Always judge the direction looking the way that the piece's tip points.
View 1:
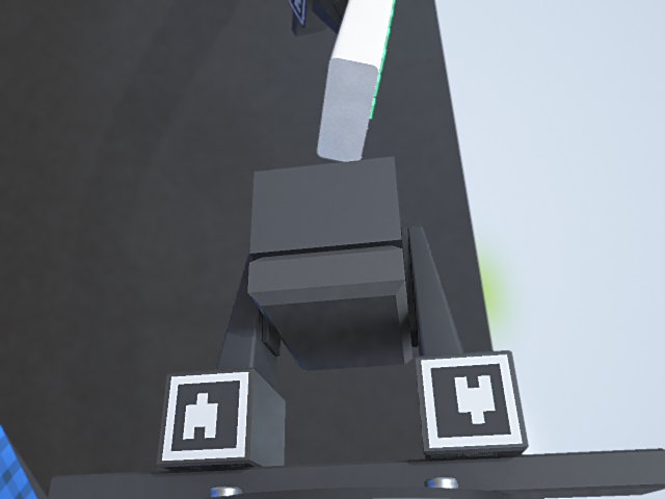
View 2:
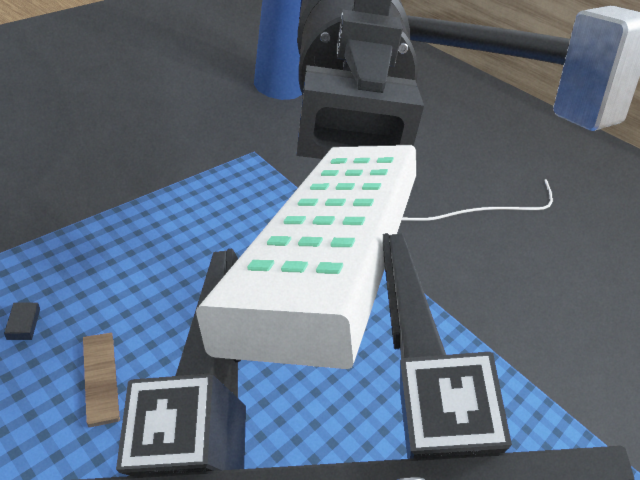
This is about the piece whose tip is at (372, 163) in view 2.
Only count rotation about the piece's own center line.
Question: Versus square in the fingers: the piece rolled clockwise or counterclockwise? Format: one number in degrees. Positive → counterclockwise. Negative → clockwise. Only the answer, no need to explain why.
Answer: -1
